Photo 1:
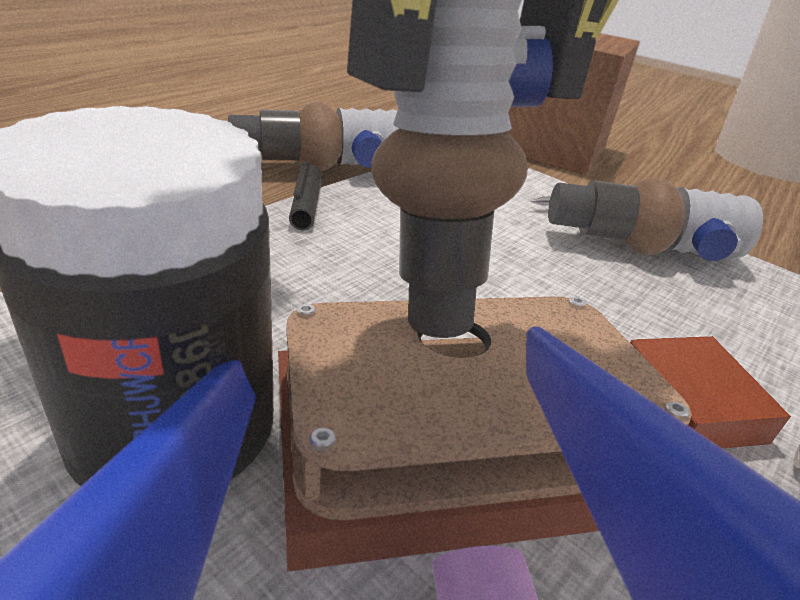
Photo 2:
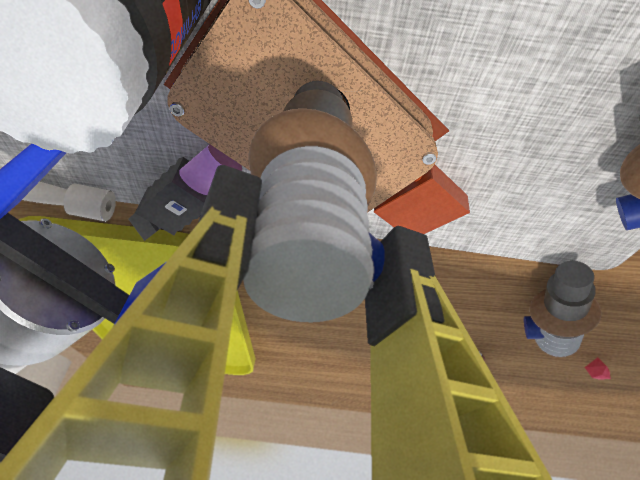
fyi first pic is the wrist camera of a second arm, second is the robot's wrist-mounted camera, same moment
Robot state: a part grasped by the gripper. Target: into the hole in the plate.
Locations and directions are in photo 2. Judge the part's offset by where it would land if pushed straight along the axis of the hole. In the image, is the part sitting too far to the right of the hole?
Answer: No
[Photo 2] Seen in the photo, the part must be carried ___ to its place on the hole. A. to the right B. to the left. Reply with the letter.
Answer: A
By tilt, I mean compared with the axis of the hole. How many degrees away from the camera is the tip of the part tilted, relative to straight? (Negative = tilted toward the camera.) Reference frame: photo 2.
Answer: 6°
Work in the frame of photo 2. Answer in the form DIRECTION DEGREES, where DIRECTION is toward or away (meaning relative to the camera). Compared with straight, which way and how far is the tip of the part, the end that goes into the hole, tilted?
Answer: away 6
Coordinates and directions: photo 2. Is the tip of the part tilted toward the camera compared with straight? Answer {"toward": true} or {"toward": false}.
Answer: {"toward": false}
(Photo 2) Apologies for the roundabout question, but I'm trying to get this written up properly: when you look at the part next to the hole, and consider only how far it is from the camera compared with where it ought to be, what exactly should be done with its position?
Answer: Move it farther from the camera
